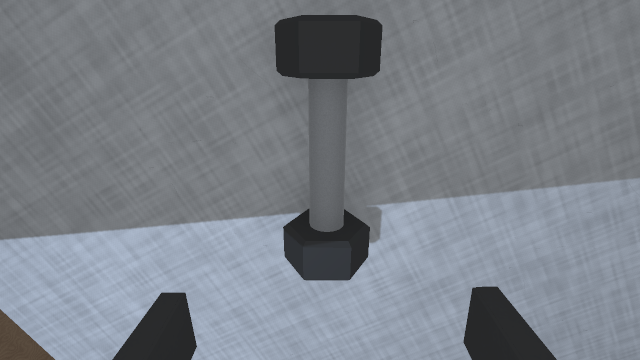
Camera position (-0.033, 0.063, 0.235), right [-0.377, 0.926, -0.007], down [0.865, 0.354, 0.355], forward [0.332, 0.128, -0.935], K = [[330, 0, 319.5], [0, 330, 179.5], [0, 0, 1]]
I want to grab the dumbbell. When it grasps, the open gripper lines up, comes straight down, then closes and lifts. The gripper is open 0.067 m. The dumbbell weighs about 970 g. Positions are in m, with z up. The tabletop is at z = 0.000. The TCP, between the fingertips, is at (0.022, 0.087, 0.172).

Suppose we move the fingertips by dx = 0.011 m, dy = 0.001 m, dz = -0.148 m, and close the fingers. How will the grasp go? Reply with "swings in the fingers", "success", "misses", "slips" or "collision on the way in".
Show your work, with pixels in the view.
Open fingertips: (270, 167) and (369, 165)
Their height above the table: 0.024 m
Way in: clear.
The fingers overlap it by 0.015 m from their tips.
Width at the pads: 0.024 m
Once gripped, the pads press on it head-on.
Weight: about 970 g
Center of mass: (327, 155), 0.008 m horizontally from the middle of where it's gripped
The pads can hold that.
Answer: success
